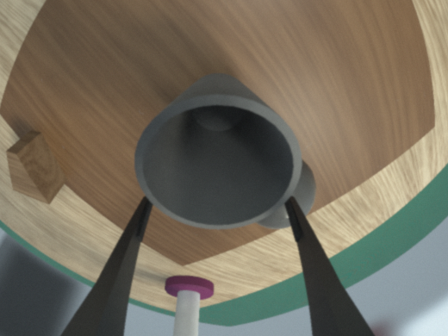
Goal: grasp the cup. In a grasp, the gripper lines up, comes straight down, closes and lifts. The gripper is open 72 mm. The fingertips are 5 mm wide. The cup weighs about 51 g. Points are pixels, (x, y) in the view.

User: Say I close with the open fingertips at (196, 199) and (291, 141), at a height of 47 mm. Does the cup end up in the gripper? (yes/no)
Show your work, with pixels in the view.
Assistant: Way in: clear.
The fingers overlap it by 36 mm from their tips.
They only catch its edge, so the first finger pushes it aside.
Answer: no
